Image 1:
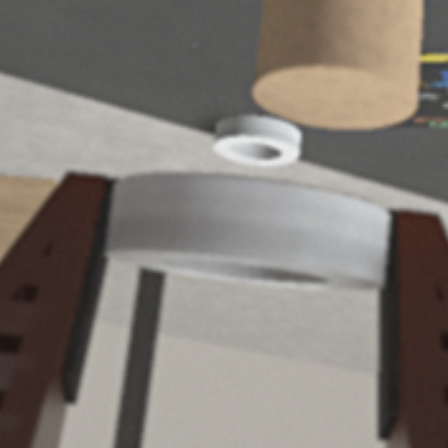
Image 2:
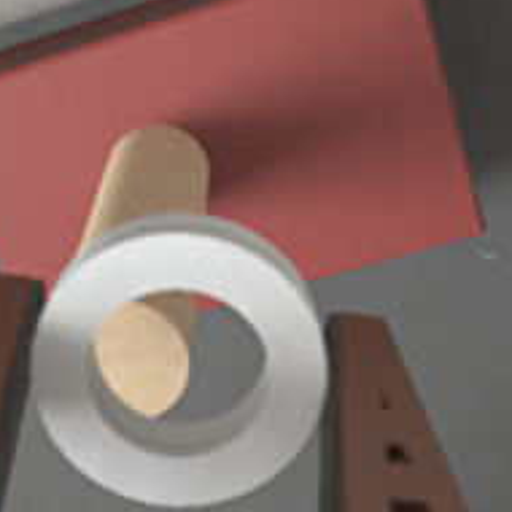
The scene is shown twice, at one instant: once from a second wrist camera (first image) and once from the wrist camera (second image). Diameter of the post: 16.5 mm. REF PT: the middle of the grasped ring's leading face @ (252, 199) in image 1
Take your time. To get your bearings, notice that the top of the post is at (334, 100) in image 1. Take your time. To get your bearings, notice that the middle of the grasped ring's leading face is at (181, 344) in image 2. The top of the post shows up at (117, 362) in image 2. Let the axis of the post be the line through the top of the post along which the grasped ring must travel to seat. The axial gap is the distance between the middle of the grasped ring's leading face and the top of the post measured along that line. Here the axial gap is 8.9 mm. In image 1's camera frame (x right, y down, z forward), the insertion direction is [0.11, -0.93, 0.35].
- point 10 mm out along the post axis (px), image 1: (326, 195)
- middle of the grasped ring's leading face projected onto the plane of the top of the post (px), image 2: (186, 304)
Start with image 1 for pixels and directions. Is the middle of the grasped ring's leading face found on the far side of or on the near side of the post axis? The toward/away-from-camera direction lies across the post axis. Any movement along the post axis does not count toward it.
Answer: far side
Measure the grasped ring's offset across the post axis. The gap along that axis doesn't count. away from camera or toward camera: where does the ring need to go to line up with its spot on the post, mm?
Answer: toward camera, 8 mm
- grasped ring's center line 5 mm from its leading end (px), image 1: (246, 247)
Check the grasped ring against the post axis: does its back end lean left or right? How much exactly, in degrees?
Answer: 0°
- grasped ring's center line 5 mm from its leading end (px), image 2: (179, 364)
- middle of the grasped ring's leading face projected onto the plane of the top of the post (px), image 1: (260, 121)
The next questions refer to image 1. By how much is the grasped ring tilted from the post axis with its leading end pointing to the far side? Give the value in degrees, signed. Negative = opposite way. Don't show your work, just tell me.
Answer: -7
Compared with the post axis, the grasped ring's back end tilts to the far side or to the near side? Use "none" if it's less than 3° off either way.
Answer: far side
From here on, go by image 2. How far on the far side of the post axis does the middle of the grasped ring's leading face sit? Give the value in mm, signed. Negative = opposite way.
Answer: -9
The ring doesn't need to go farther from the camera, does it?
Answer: Yes, it does.
